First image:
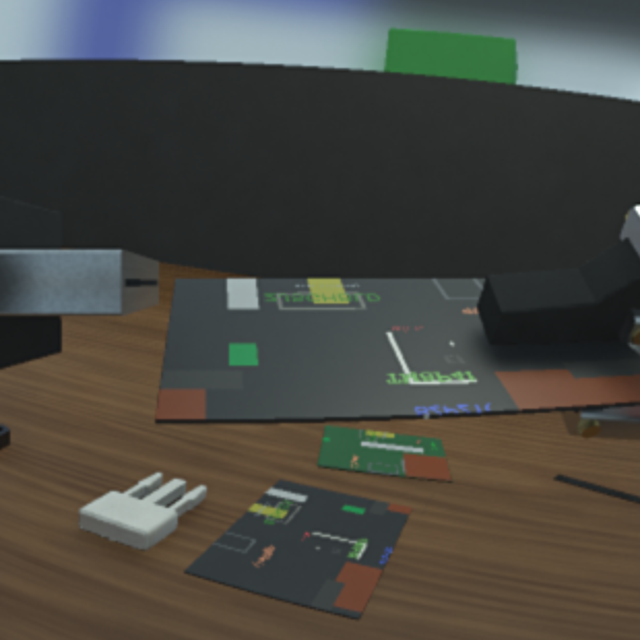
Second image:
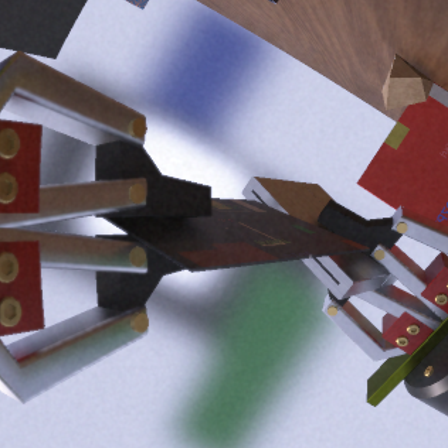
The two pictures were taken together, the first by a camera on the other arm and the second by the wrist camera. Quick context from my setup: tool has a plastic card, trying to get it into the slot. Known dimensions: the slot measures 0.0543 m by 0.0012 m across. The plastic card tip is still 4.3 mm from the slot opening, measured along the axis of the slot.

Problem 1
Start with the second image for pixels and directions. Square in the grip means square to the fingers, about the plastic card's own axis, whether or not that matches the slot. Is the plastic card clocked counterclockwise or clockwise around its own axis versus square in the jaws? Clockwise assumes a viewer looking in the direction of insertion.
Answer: clockwise
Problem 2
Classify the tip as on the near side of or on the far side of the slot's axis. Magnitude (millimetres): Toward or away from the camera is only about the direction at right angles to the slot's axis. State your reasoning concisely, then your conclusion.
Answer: The second image: tip at (308, 223), slot at (293, 235)
The first image: tip at (166, 338), slot at (144, 282)
Let g be the gap along the axis, d the offset away from the second image's camera, and s the offset downward in the second image
s ≈ -4.1 mm
In the second image it looks -5.8 mm out along the axis: 0.56 g + 0.83 d + 0.02 s = -5.8
In the first image it looks 3.8 mm out along the axis: 0.99 g + 0.08 d - 0.07 s = 3.8
Solving: g = 4.3 mm, d = -9.8 mm
So: 9.8 mm to the near side
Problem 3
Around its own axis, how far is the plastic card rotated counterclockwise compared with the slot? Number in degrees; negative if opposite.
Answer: 22
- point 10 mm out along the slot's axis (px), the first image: (199, 282)
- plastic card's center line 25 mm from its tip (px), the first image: (308, 337)
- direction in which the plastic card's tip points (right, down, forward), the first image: [-0.99, 0.00, -0.14]
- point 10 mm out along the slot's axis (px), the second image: (278, 235)
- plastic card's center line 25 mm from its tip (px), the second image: (268, 224)
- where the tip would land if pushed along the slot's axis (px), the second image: (314, 223)
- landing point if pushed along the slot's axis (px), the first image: (142, 338)
